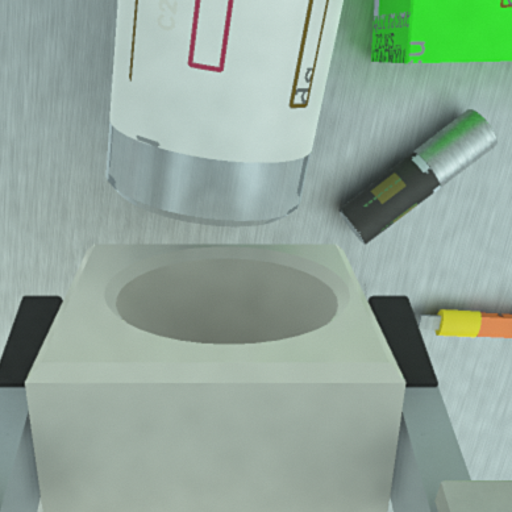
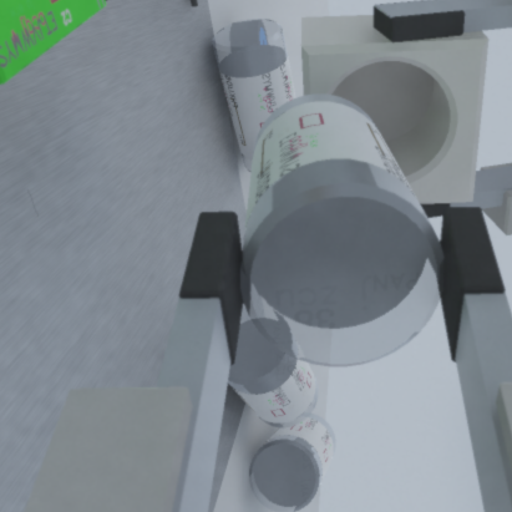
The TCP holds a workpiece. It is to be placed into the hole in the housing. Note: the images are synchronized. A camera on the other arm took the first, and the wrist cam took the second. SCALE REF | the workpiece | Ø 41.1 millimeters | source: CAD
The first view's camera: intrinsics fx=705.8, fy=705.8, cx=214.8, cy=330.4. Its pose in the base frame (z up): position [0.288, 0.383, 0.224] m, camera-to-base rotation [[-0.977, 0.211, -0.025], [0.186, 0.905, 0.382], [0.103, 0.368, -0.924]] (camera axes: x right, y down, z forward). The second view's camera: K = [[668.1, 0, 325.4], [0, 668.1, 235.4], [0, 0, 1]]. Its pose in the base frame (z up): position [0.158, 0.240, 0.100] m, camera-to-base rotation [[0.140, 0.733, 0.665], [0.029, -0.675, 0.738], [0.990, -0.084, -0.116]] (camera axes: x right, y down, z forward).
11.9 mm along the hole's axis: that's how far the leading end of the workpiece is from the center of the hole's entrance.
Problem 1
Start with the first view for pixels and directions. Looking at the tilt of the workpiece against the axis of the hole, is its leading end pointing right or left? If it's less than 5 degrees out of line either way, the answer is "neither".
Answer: left
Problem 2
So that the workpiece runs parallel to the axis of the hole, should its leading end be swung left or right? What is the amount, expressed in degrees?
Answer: 8.3 degrees right
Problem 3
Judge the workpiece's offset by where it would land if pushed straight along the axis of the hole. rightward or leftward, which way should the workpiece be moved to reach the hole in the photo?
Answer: rightward
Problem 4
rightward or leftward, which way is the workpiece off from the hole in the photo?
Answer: leftward
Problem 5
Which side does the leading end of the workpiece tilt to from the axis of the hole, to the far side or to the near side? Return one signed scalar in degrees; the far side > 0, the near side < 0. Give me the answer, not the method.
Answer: 2.6
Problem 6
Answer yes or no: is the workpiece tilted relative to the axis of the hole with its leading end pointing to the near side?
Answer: no
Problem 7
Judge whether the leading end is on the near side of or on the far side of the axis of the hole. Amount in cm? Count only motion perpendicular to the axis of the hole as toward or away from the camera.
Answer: 2.32 cm to the far side
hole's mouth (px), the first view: [226, 288]
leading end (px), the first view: [202, 193]
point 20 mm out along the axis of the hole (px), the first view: [227, 184]
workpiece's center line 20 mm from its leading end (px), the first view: [216, 96]
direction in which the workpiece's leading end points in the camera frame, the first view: [-0.14, 0.86, 0.48]
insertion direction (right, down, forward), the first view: [0.00, 0.89, 0.45]
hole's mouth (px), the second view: [387, 125]
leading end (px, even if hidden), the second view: [318, 157]
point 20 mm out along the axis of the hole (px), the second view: [394, 151]
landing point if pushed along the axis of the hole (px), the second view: [317, 142]
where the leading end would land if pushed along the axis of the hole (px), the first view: [203, 246]
